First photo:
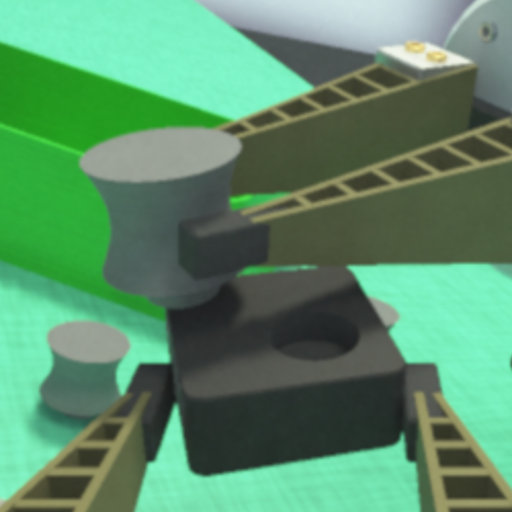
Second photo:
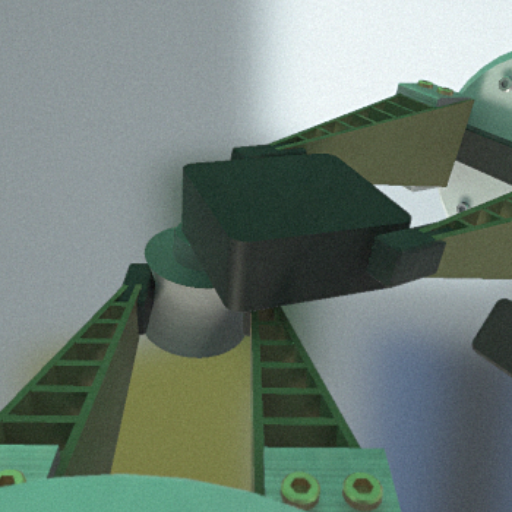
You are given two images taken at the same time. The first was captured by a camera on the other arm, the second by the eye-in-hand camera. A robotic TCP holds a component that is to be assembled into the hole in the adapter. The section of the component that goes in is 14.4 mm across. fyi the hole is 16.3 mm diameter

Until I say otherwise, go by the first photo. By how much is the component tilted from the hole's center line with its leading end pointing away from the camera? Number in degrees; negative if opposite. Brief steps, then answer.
Leading end at x=183, y=290
20 mm back along its center line: x=167, y=192
If it were straight, that would be at x=175, y=193
The difference has a component of 1.1 px further from the camera
At about 2.21 px/mm, that's 1.1 / 2.21 = 0.5 mm
Its back end leans asin(0.5 / 20) = 1° that way, so its leading end points nearer to the camera
=> -1
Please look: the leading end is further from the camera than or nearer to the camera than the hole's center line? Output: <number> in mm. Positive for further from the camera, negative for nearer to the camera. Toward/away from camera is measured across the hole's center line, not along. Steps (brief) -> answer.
The first photo: leading end at x=183, y=290, hole at x=314, y=335
The second photo: leading end at x=203, y=232, hole at x=316, y=263
Let g be the gap along the axis, d the offset away from the first photo's camera, and s the offset to the right in the first photo
s ≈ -23.6 mm
In the first photo it looks 8.3 mm out along the axis: 0.84 g + 0.53 d + 0.05 s = 8.3
In the second photo it looks -27.8 mm across the axis (right is positive): -0.78 d + 0.63 s = -27.8
Solving: g = 0.8 mm, d = 16.6 mm
=> 16.6
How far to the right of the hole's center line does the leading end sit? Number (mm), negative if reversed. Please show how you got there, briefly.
Leading end at x=183, y=290, hole at x=314, y=335
Gap along the axis ≈ 0.7 mm
Pushed straight in, it lands at x=183, y=293
Its miss has a component of 129.2 px to the left
Scale that way ≈ 5.47 px/mm
Offset = 129.2 / 5.47 = 23.6 mm
=> -23.6
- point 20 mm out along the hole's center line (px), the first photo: x=315, y=233
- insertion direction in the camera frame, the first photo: [-0.03, 0.87, 0.49]
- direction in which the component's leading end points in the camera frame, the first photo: [0.05, 0.88, 0.47]
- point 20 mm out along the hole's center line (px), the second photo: x=306, y=334
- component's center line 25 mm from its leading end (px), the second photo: x=195, y=313
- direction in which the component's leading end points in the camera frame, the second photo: [0.12, -0.86, -0.50]
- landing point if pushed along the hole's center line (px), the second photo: x=204, y=229
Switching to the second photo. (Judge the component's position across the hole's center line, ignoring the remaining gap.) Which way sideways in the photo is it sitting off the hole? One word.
left
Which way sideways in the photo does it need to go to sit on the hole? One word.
right
